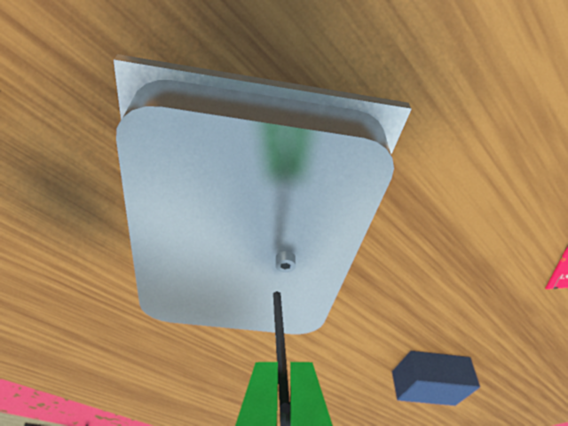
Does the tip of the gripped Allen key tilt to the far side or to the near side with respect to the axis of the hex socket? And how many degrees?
16° to the far side
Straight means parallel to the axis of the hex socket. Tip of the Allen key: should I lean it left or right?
Right.
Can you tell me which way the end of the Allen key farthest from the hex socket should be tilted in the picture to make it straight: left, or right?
Left
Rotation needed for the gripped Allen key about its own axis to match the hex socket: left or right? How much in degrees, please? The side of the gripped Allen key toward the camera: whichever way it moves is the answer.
Can't tell exactly from this view: probably between 0° and 41° right. I'd look again from closer, or from another side.
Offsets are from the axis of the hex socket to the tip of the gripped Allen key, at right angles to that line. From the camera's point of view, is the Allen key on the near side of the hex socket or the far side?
The far side.
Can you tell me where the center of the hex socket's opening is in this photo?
(285, 266)
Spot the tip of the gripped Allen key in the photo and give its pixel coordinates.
(276, 294)
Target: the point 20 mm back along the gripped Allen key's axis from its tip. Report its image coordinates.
(279, 336)
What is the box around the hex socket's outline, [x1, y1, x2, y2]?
[280, 263, 290, 269]
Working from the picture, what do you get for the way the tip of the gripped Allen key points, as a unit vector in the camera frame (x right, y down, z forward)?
[-0.06, -0.49, 0.87]
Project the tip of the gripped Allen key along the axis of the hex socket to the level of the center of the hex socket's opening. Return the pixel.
(277, 278)
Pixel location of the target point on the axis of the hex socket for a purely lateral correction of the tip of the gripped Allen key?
(285, 281)
